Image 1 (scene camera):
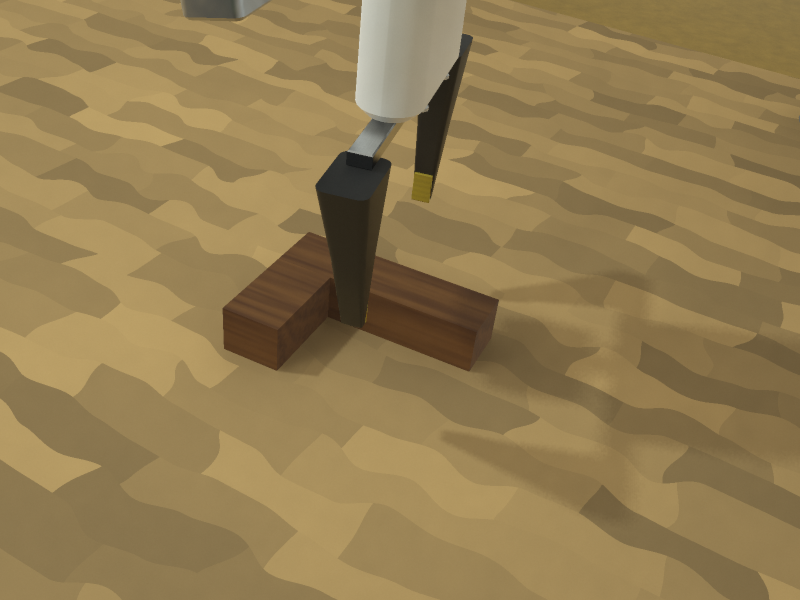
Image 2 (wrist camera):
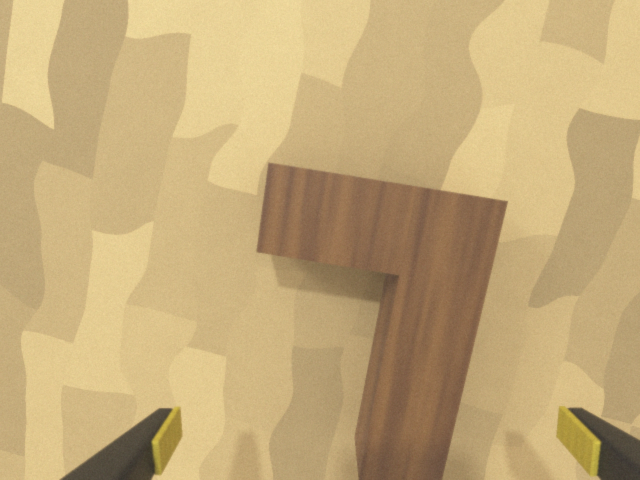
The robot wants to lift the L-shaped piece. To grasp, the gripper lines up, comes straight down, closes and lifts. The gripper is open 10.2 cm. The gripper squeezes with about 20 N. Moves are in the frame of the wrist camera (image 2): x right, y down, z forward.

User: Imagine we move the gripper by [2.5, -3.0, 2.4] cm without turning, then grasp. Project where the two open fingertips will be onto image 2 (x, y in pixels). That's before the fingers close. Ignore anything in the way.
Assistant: [281, 300] and [591, 297]

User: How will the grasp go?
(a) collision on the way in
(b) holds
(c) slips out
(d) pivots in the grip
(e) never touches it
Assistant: e
